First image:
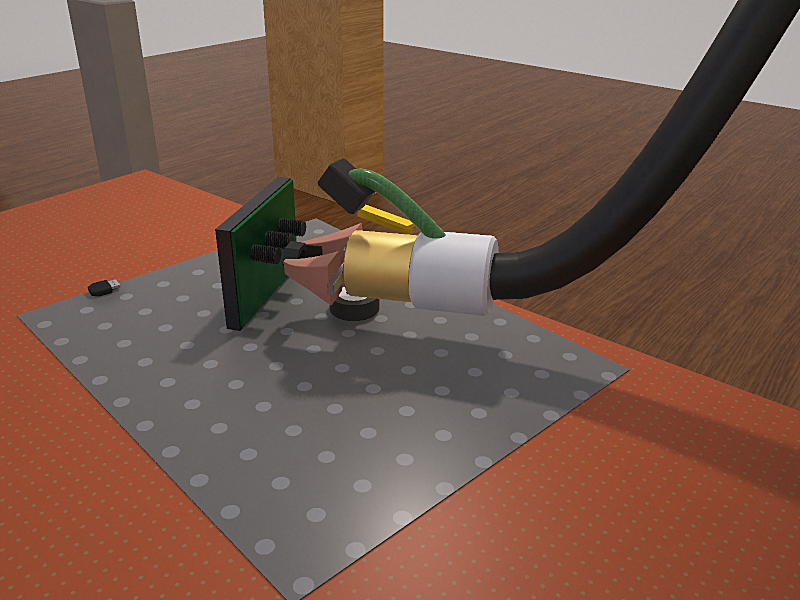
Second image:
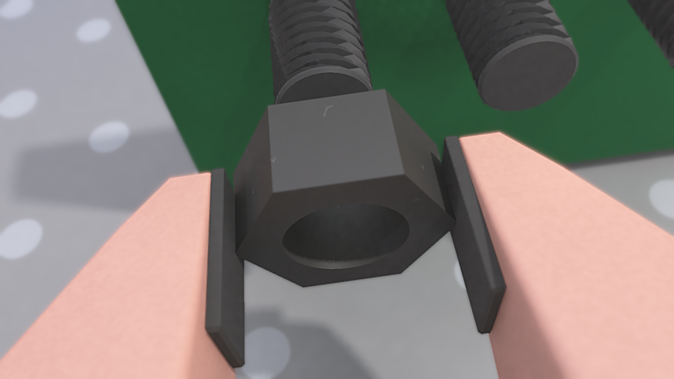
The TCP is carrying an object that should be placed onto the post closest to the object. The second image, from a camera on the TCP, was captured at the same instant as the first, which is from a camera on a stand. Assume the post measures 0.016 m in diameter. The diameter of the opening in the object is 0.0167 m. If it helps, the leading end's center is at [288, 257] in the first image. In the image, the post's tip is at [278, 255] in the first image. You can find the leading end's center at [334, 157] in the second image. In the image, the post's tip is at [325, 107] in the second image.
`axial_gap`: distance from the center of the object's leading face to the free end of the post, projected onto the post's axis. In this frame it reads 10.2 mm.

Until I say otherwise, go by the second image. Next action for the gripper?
It's lined up and straight, so slide it straight on.
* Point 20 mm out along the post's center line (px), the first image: [298, 258]
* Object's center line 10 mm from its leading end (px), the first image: [299, 258]
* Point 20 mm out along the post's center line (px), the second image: [341, 215]
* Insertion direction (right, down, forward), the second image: [-0.12, -0.81, 0.57]
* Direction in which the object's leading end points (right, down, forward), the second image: [-0.11, -0.82, 0.57]
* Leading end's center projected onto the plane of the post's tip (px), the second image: [327, 107]
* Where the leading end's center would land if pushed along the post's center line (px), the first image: [278, 255]
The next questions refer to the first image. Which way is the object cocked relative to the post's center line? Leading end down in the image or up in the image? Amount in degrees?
0°
